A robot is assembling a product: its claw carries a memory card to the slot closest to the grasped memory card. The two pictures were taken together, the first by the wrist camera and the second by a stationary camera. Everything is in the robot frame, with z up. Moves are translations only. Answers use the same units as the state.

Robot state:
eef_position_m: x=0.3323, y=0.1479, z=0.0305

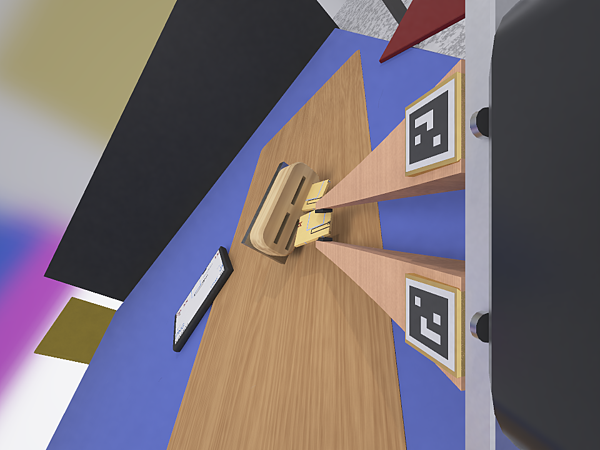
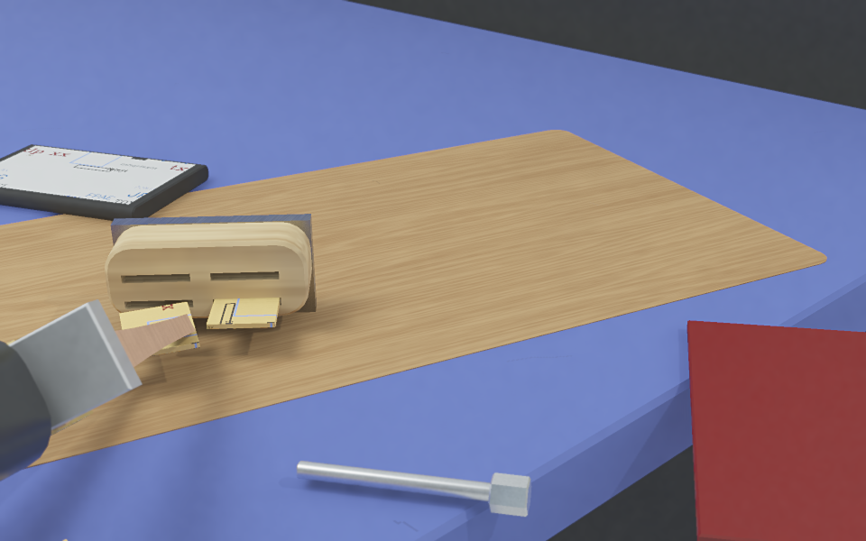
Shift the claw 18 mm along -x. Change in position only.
x=-0.0180, y=0.0000, z=0.0000
